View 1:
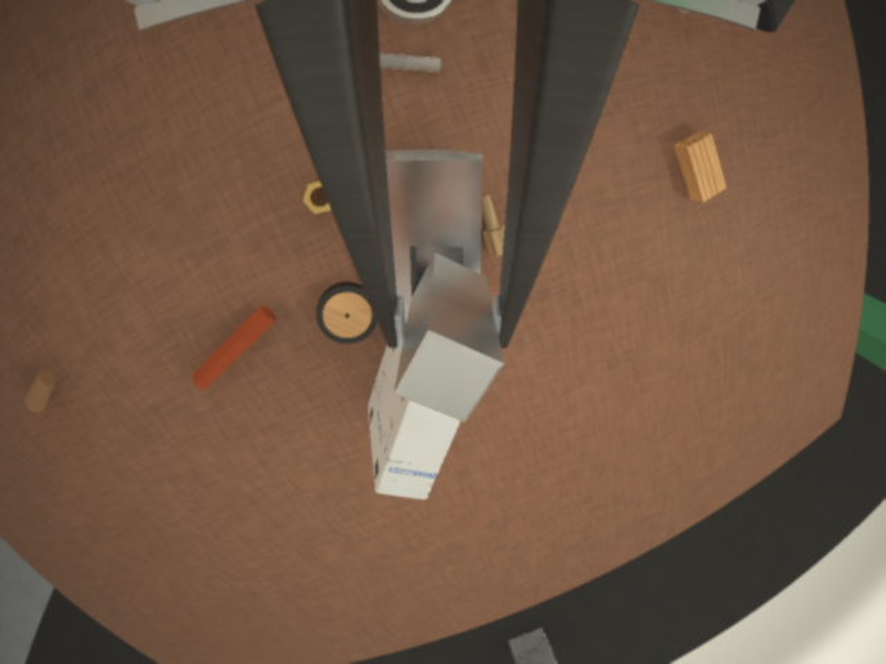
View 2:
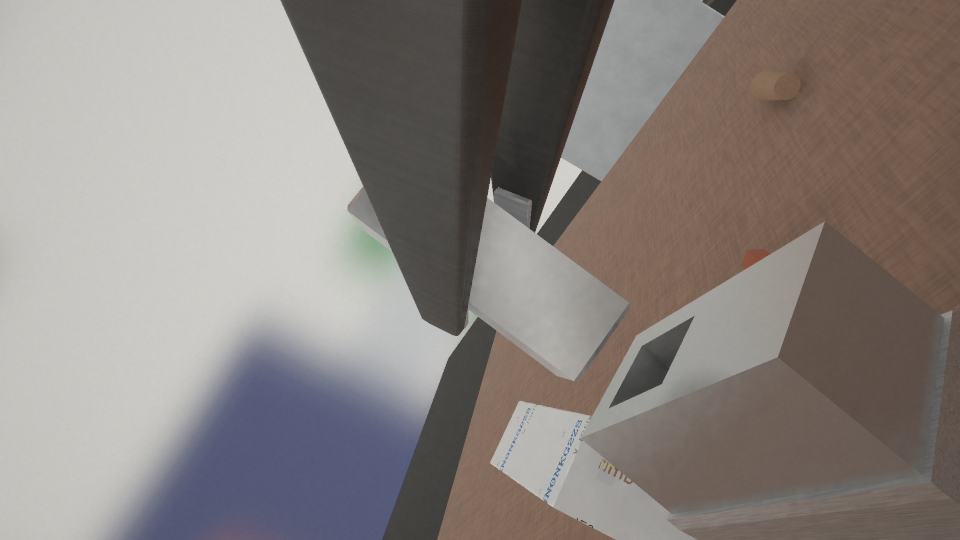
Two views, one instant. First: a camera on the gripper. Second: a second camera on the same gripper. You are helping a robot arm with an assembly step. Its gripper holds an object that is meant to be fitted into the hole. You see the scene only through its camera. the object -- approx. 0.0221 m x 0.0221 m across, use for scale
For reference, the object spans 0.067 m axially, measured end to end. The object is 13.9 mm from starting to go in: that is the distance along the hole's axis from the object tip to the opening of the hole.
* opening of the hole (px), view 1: [436, 272]
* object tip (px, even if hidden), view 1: [447, 287]
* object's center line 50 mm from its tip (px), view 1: [447, 350]
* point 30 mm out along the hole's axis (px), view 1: [432, 296]
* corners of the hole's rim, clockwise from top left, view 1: [409, 246], [463, 246], [462, 296], [411, 296]
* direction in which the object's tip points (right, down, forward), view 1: [0.01, -0.46, 0.89]
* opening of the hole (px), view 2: [650, 363]
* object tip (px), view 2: [594, 344]
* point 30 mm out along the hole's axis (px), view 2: [556, 286]
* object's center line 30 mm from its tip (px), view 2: [496, 271]
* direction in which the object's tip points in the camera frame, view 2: [0.80, 0.60, -0.04]
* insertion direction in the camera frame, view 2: [0.77, 0.64, -0.02]
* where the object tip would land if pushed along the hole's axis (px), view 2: [638, 380]
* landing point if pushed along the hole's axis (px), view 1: [448, 276]
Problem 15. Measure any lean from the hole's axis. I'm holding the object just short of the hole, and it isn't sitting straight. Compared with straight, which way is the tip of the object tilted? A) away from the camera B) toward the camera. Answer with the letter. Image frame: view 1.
B
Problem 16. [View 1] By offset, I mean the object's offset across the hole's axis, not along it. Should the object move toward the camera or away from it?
toward
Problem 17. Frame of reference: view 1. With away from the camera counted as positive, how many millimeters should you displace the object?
-1 mm
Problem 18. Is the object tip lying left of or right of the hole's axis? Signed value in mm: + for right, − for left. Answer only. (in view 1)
+5
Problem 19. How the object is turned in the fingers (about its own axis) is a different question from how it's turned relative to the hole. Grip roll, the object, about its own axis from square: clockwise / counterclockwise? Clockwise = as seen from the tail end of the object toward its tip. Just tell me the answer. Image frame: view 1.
clockwise
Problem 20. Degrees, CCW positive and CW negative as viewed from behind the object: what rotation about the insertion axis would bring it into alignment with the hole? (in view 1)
27°
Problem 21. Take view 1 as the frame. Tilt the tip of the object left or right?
Right
